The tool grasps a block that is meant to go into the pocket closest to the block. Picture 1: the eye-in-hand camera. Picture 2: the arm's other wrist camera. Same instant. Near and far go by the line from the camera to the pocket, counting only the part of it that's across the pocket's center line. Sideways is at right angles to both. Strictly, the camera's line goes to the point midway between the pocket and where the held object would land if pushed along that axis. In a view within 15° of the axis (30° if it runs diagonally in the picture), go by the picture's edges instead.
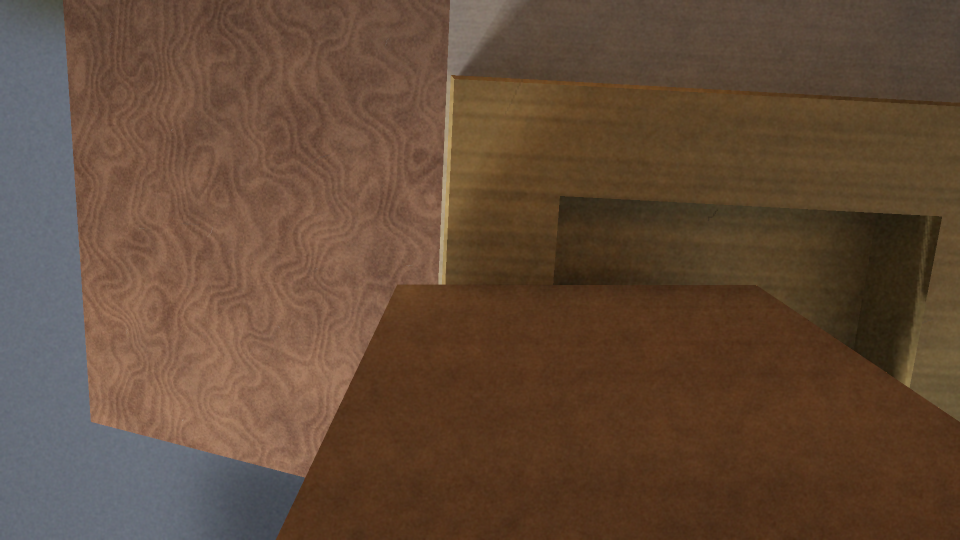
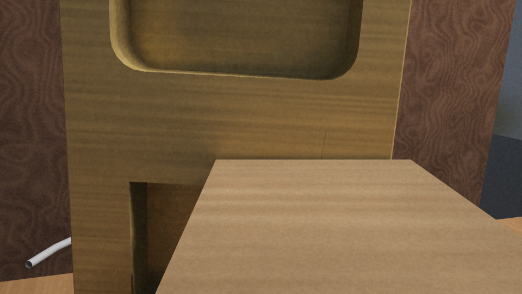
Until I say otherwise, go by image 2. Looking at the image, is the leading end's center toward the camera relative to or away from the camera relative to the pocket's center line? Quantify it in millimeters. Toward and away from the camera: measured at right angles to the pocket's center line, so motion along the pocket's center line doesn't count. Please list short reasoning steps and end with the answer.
Image 2: leading end at x=311, y=225, pocket at x=226, y=254
Image 1: leading end at x=572, y=405, pocket at x=733, y=342
Let g be the gap along the axis, d the offset away from image 2's camera, and s the offset to the right in image 2
s ≈ 25.1 mm
In image 2 it looks -12.2 mm out along the axis: 0.47 g + 0.86 d - 0.19 s = -12.2
In image 1 it looks -9.5 mm out along the axis: 0.43 g - 0.64 d - 0.64 s = -9.5
Solving: g = 1.3 mm, d = -9.4 mm
Final answer: toward, 9.4 mm

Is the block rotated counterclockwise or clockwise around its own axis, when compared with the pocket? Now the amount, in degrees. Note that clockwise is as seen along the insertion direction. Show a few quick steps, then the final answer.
Across its leading end, its midline runs from x=219, y=225 to x=403, y=225
Matched to the pocket, that would run from x=219, y=220 to x=402, y=229
So it's rolled about 3° counterclockwise
Final answer: counterclockwise, 3°

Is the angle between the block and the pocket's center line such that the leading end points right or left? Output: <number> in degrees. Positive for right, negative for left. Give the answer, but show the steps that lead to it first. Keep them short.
Leading end at x=311, y=225
30 mm back along its center line: x=327, y=281
If it were straight, that would be at x=327, y=281
The difference has a component of 0.0 px right
At about 4.6 px/mm, that's 0.0 / 4.6 = 0.0 mm
Its tail end leans asin(0.0 / 30) = 0° that way
Final answer: 0
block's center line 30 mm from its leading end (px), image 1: x=601, y=506
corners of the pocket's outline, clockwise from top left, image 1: x=559, y=195, x=942, y=216, x=892, y=476, x=539, y=458
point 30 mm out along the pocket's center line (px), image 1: x=816, y=423
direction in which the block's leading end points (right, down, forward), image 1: [0.01, -0.22, 0.98]
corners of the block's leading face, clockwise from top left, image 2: x=217, y=160, x=408, y=160, x=398, y=285, x=220, y=284
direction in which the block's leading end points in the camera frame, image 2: [0.01, -0.22, 0.98]
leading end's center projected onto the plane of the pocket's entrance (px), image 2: x=310, y=223
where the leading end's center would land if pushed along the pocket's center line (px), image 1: x=571, y=402
